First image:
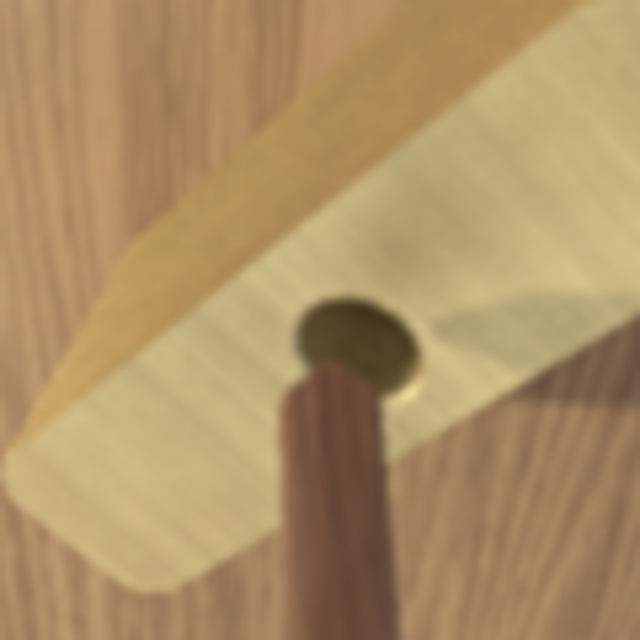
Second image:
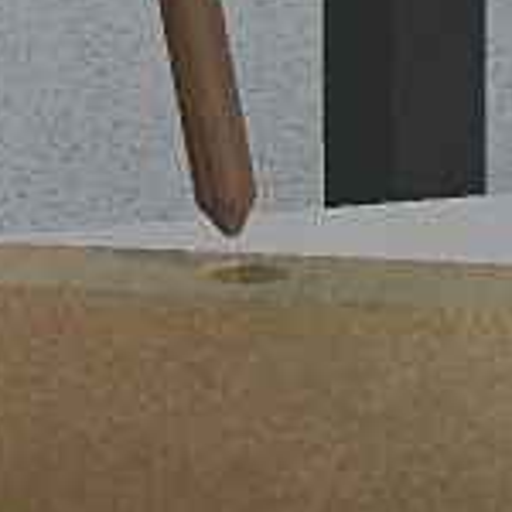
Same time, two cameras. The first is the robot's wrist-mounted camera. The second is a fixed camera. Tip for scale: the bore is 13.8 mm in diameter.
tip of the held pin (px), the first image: (328, 370)
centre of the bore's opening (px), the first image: (358, 353)
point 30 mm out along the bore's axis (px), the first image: (276, 553)
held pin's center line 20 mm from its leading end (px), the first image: (335, 509)
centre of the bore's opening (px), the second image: (246, 272)
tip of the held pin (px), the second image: (233, 236)
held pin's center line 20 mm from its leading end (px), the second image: (212, 120)
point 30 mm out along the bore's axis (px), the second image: (244, 100)
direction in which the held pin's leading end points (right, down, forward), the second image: [0.18, 0.97, -0.14]
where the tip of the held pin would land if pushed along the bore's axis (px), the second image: (234, 277)
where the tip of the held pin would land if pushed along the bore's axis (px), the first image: (346, 327)
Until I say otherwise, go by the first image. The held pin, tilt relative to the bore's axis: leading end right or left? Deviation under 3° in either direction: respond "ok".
left
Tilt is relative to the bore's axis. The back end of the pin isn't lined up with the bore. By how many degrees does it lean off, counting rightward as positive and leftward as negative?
+17°
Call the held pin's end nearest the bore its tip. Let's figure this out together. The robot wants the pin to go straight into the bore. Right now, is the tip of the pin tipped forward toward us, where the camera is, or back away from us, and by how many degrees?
Back away from us, 6 degrees.
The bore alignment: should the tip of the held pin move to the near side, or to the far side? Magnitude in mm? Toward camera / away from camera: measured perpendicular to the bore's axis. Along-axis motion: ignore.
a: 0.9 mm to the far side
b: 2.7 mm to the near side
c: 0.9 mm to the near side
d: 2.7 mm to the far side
d
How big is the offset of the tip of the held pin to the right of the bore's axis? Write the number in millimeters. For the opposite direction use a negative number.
-2.2
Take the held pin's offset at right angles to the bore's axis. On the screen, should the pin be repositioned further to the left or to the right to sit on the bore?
It should be repositioned further to the right.
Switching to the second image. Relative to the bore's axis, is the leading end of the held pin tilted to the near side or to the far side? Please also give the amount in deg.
near side, 15°
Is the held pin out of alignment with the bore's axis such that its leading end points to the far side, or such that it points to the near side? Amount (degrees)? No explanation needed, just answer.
near side, 15°
